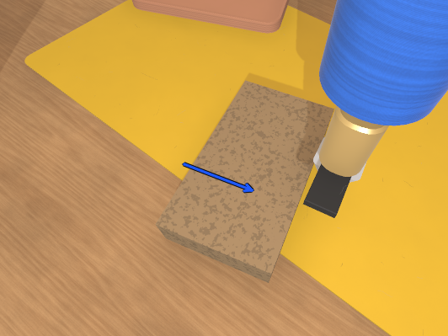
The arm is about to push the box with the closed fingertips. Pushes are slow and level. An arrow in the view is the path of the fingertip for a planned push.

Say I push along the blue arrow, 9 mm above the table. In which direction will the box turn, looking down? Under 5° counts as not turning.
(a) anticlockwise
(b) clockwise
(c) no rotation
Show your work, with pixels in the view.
The push goes from (184, 164) to (251, 190).
In the view, it goes mostly right.
The center of mass is at (255, 169).
The push's line passes below the center of mass.
Pushing right, below the center of mass, turns it counterclockwise.
Answer: a
